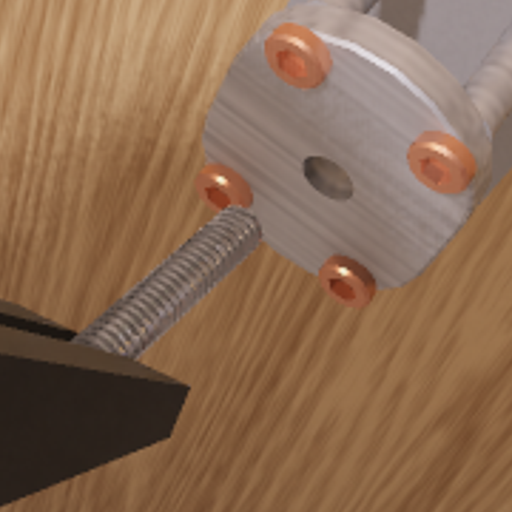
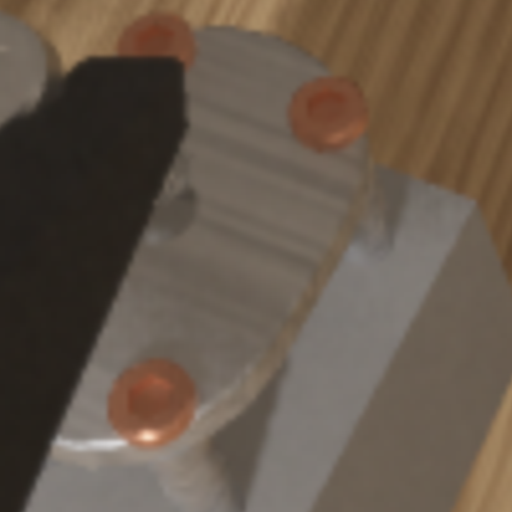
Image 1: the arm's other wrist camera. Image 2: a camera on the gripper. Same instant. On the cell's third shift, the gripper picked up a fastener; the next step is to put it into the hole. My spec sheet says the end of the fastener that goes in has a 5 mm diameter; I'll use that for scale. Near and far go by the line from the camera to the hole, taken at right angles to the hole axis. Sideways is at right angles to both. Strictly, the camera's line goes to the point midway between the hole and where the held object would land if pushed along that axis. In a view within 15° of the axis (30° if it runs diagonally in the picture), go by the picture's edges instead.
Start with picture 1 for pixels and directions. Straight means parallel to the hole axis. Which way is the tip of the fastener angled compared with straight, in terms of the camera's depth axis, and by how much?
Away from the camera, 18.2°
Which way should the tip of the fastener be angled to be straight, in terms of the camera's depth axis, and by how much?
Toward the camera, 18.2°
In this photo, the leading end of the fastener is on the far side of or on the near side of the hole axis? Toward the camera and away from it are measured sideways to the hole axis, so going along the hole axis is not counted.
near side
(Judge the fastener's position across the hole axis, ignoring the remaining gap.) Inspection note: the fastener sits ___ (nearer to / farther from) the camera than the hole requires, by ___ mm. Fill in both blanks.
Nearer to, 1.1 mm
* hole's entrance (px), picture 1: (328, 178)
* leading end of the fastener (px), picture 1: (241, 227)
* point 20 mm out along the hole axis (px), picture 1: (219, 321)
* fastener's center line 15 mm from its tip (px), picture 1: (156, 303)
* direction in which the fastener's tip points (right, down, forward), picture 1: [0.48, -0.51, 0.72]
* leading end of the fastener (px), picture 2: (161, 171)
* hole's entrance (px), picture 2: (160, 209)
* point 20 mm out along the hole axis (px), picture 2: (99, 81)
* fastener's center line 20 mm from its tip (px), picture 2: (70, 124)
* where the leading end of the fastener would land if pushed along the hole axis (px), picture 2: (192, 238)
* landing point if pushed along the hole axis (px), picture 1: (301, 150)
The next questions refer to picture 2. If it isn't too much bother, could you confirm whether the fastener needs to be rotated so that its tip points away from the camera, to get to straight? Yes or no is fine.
No
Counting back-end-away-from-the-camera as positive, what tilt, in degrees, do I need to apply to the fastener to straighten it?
15.8 degrees
